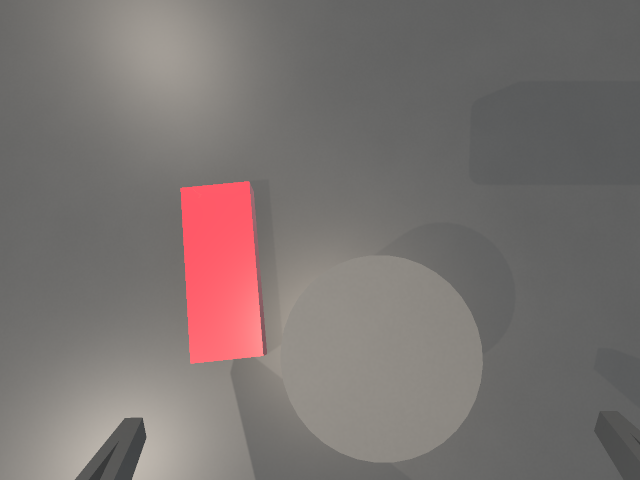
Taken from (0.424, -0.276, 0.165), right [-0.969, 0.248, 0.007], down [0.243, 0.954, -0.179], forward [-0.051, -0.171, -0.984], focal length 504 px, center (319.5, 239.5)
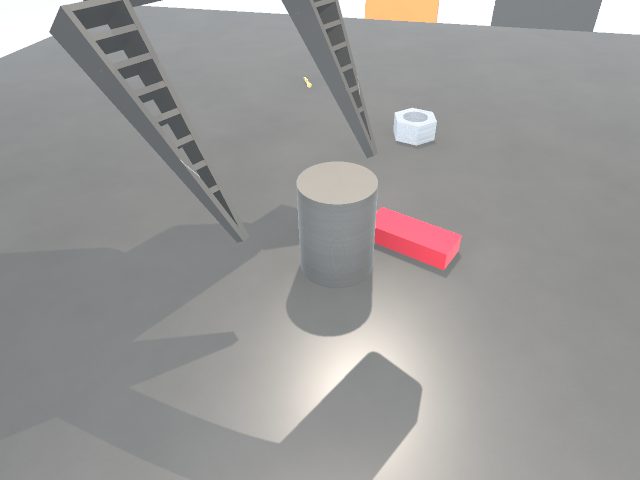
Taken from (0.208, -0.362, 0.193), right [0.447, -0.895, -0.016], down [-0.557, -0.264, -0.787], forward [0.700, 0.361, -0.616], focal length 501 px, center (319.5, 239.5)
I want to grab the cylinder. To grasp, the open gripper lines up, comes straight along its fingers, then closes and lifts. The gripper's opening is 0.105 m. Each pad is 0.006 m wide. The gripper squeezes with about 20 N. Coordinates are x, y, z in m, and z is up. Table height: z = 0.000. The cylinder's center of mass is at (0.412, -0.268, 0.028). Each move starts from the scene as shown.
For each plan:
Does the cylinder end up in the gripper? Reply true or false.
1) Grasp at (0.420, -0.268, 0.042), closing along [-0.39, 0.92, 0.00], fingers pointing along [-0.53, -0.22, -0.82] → true
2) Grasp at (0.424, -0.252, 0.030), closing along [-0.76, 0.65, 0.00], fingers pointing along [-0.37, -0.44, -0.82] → false
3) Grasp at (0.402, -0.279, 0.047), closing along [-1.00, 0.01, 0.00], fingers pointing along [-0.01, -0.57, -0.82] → true
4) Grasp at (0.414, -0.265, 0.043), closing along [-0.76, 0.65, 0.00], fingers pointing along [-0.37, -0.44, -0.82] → true
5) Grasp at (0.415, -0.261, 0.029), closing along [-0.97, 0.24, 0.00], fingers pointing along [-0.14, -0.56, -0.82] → true
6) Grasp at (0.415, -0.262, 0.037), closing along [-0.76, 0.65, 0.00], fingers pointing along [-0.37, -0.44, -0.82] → true
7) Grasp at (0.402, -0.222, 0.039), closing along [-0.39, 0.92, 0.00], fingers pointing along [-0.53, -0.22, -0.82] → false
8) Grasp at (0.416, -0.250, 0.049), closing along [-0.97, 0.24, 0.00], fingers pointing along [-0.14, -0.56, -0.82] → false
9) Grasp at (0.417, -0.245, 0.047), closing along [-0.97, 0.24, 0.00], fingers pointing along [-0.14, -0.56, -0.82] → false
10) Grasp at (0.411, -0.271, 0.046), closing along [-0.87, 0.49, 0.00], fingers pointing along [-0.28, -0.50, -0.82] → true
